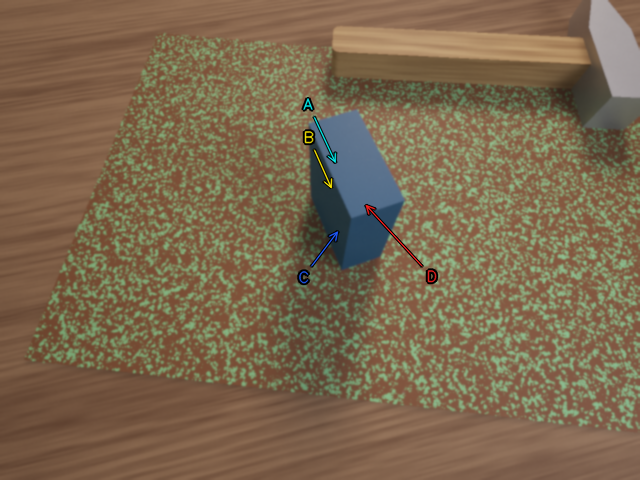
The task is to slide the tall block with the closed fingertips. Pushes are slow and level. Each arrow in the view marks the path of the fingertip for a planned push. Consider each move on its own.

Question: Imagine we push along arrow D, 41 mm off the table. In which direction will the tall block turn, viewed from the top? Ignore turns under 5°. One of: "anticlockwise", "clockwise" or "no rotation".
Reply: no rotation

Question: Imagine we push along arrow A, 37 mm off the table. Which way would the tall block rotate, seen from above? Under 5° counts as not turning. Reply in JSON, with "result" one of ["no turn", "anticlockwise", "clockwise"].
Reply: {"result": "no turn"}
